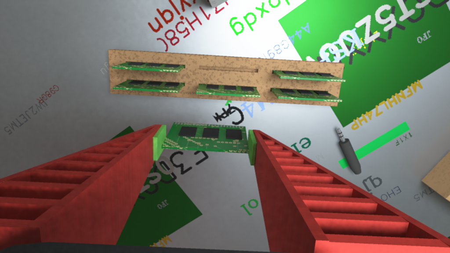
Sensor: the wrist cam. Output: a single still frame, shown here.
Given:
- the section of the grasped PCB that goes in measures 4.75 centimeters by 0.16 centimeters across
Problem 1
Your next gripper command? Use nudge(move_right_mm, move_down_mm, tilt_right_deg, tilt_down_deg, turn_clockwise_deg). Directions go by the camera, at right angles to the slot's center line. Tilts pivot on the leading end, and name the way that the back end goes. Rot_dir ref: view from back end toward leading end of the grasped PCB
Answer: nudge(13.3, -30.5, 1, -3, 0)
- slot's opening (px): [228, 69]
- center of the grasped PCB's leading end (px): [209, 125]
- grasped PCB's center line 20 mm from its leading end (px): [207, 136]
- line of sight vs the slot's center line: 6°
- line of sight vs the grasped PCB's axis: 20°
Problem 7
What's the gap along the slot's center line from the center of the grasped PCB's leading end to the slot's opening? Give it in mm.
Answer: Unclear when looking along the axis: about 40 to 67 mm. A side view would help.
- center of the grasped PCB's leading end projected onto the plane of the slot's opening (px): [213, 105]
